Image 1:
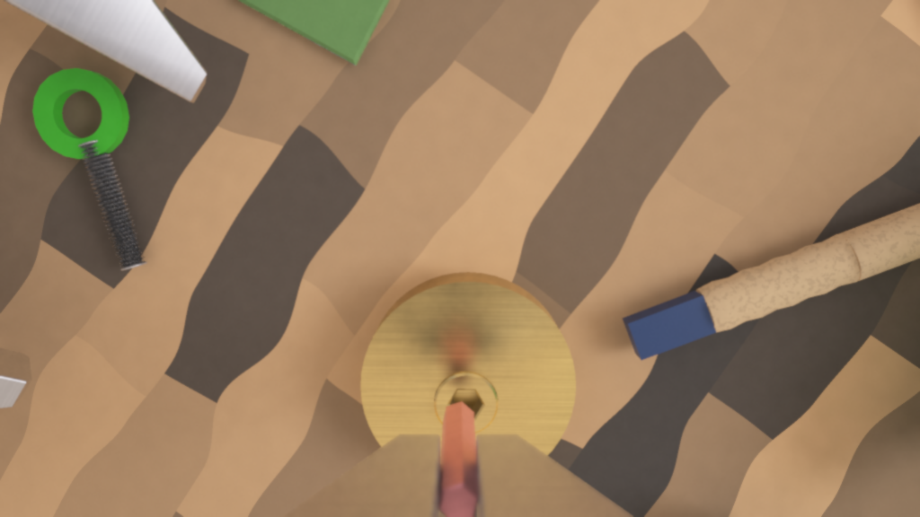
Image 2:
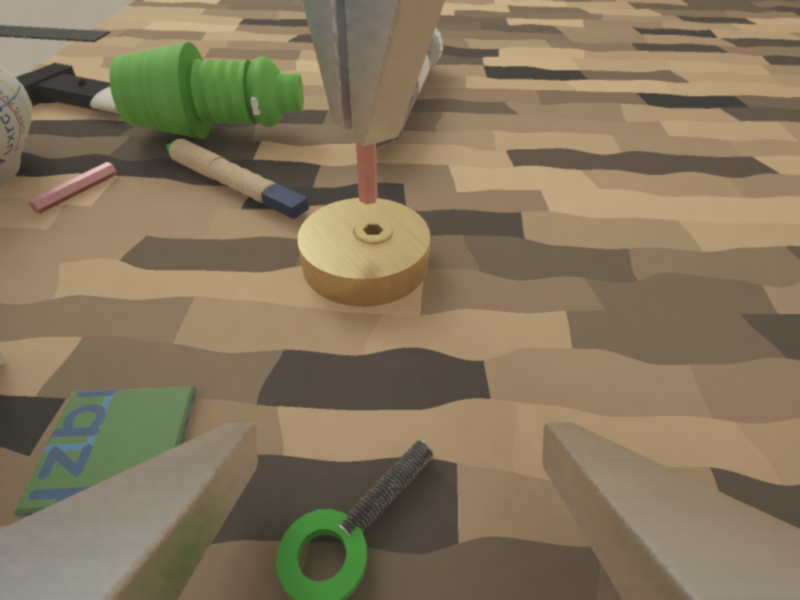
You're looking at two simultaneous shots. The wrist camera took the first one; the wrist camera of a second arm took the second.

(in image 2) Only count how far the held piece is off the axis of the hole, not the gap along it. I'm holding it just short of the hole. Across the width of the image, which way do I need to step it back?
To the right.

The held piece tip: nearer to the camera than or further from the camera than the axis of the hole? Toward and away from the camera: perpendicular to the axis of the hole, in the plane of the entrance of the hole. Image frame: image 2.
Nearer

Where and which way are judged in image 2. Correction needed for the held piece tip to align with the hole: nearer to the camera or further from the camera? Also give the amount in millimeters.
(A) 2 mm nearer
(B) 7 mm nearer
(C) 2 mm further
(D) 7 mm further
C

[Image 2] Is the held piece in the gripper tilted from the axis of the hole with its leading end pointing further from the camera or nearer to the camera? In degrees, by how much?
0°

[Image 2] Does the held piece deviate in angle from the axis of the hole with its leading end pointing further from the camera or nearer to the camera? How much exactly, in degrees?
0°

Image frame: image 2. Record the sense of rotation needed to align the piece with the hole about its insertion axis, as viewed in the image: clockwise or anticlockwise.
clockwise

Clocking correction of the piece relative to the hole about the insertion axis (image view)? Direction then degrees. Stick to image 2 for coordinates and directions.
CW 18 deg
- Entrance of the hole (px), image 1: (466, 404)
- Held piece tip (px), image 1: (458, 416)
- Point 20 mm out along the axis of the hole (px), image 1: (467, 449)
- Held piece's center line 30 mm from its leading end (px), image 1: (458, 501)
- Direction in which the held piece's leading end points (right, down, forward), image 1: [0.00, -0.12, 0.99]
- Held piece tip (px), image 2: (368, 200)
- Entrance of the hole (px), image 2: (373, 228)
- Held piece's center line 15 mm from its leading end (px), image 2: (366, 150)
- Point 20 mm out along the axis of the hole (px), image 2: (371, 168)
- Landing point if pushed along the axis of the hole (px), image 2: (369, 233)
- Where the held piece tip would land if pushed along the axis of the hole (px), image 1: (458, 393)
